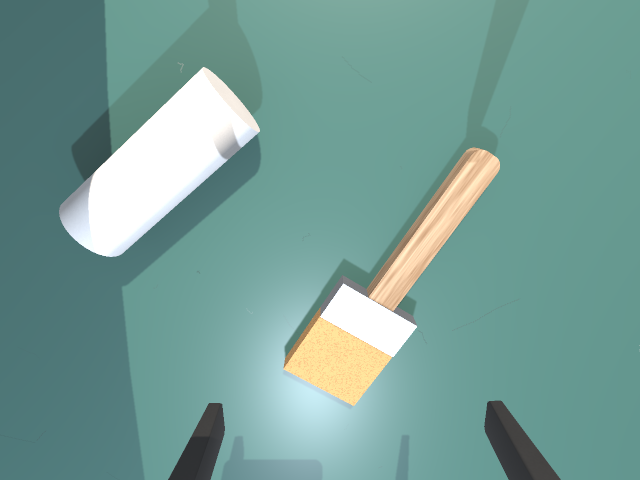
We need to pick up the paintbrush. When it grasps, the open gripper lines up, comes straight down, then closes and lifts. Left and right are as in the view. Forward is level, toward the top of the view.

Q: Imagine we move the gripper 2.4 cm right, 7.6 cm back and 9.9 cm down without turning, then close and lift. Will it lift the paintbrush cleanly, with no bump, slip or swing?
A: No
